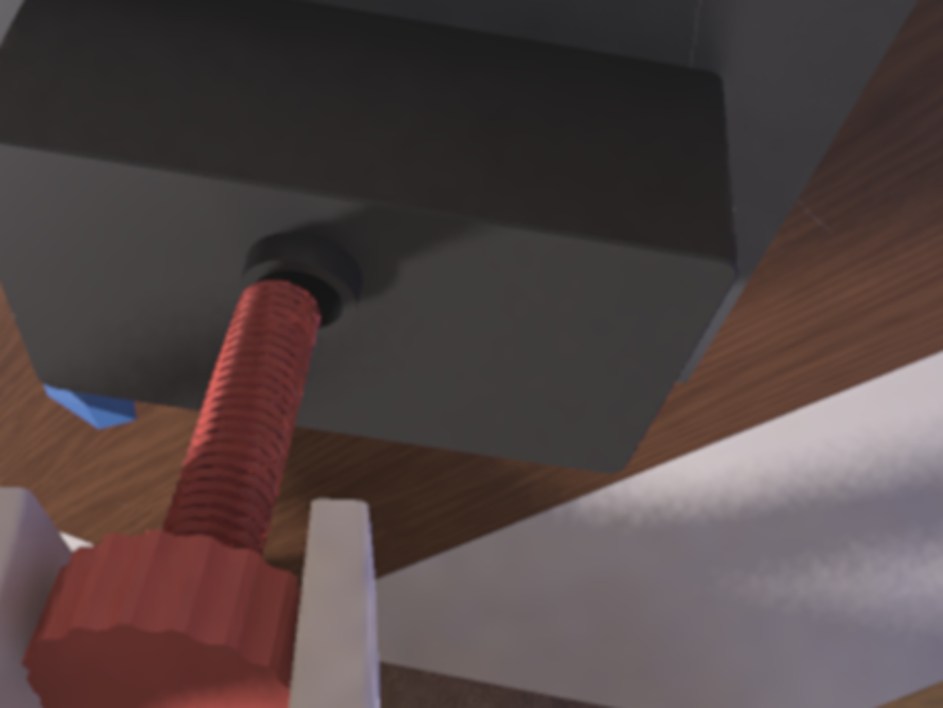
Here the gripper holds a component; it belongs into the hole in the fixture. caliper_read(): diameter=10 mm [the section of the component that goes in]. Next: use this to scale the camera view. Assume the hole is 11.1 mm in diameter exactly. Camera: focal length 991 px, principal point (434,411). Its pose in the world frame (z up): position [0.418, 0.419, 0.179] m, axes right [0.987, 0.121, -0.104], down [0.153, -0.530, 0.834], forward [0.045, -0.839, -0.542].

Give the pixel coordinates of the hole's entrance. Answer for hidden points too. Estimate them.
(297,300)
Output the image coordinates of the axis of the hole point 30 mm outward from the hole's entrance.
(246,523)
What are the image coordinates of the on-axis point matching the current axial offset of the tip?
(294,316)
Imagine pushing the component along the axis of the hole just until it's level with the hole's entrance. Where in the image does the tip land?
(283,295)
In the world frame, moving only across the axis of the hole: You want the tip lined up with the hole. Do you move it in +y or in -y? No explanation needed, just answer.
-y
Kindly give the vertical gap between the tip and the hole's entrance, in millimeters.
2.4 mm
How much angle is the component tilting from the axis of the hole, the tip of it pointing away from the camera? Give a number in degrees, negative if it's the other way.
+11
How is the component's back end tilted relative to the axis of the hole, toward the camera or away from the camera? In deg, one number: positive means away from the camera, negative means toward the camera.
-11
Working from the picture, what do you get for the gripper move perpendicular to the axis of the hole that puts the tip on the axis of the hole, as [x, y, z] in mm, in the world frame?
[1.7, -0.7, 0.0]
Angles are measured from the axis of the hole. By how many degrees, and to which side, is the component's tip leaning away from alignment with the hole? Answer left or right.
2 degrees, right
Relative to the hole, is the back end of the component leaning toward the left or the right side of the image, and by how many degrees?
Toward the left side, 2 degrees
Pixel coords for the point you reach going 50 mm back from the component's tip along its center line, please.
(167,696)
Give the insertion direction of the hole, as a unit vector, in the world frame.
[0.00, 0.00, -1.00]
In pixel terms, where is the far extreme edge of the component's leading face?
(273,338)
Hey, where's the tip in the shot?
(279,310)
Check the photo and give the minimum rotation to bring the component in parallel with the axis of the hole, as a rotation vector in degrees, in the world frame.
[11, 0, 0]
